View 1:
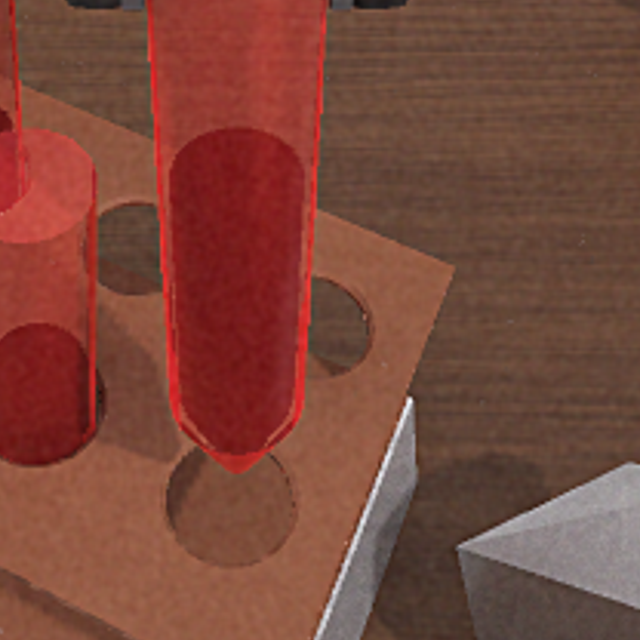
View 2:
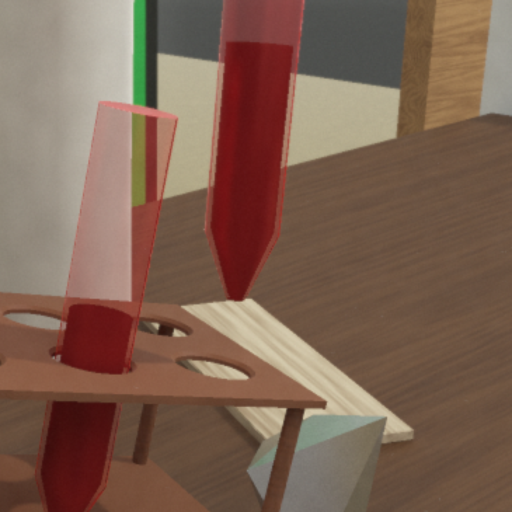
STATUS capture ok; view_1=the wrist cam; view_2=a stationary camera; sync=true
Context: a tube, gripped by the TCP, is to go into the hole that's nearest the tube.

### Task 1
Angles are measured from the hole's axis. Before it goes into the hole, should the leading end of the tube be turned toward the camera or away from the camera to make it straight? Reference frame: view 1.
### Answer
away
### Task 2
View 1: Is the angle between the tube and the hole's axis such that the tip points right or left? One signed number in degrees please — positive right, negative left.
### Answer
+5
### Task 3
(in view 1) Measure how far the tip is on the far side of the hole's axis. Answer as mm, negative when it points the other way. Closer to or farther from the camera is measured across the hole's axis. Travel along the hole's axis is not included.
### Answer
-3
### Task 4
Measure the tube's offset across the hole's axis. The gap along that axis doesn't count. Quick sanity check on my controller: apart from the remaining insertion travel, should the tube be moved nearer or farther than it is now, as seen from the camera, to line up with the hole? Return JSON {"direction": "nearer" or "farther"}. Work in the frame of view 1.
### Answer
{"direction": "farther"}
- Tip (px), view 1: (236, 458)
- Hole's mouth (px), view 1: (230, 496)
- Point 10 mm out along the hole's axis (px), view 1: (234, 469)
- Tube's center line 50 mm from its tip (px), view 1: (236, 254)
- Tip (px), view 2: (235, 299)
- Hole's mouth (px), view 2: (213, 365)
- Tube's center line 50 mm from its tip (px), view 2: (253, 107)
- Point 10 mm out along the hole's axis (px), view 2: (221, 330)
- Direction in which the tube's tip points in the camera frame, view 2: [-0.06, 0.92, 0.38]
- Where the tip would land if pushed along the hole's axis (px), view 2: (220, 368)
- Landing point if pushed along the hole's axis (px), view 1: (227, 511)
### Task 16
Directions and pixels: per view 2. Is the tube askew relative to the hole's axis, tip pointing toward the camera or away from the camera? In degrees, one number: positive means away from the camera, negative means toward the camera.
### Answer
+1
